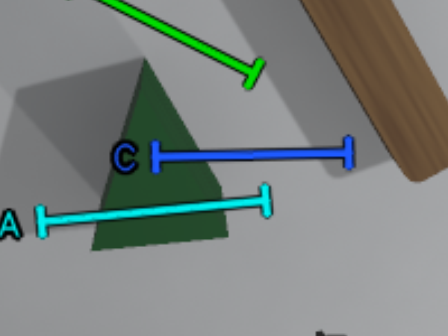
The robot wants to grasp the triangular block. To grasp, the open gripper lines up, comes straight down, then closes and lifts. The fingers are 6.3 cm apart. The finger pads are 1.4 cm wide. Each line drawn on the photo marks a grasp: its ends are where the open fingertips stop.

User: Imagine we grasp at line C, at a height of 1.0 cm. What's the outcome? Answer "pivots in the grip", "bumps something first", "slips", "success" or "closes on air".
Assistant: bumps something first
